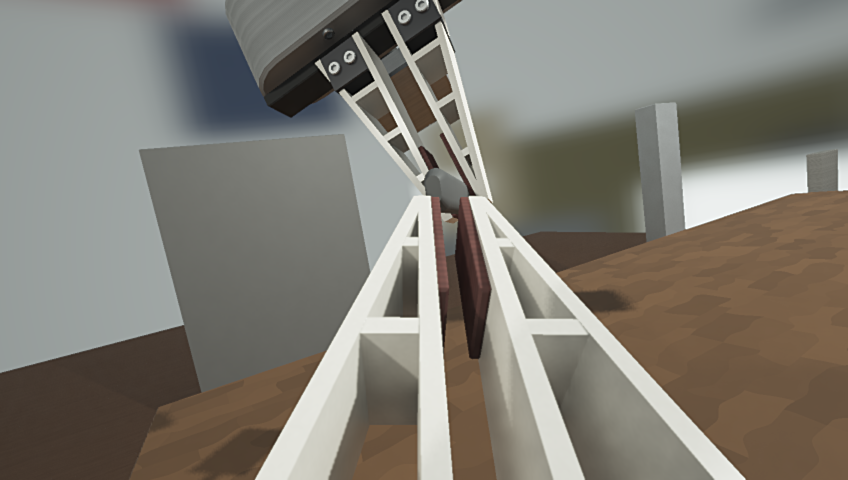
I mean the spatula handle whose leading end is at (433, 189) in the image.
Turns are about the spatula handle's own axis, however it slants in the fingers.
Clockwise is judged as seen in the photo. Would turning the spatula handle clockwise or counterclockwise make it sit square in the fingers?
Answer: counterclockwise
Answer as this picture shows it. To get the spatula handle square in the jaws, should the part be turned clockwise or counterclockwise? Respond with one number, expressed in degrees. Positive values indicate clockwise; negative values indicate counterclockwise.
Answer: -20
